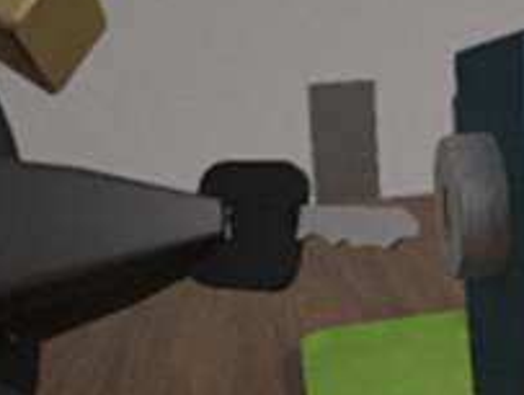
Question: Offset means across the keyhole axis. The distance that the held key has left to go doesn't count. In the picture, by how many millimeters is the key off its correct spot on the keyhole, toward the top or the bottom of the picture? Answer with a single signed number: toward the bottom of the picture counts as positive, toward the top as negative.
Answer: +3.7 mm

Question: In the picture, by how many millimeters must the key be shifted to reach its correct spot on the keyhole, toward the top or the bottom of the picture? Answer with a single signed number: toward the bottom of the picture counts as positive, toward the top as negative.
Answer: -3.7 mm

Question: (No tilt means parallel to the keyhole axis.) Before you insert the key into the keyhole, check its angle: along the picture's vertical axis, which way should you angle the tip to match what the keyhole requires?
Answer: Up

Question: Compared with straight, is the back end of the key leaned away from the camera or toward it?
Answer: Away from the camera
